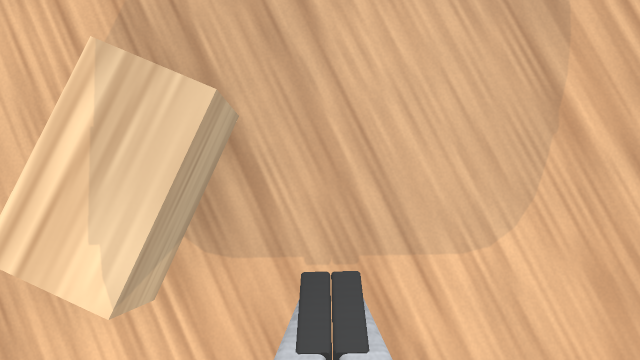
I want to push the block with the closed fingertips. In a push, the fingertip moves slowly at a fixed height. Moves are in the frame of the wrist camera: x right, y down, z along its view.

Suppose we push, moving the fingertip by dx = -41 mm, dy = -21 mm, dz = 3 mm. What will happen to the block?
It slides along with almost no turn.

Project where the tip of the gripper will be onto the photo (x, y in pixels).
[159, 191]

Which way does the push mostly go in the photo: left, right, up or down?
left

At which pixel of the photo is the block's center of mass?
[124, 178]

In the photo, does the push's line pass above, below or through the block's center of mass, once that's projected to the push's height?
Through it

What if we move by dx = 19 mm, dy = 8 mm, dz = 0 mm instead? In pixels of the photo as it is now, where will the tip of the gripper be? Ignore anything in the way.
[412, 317]
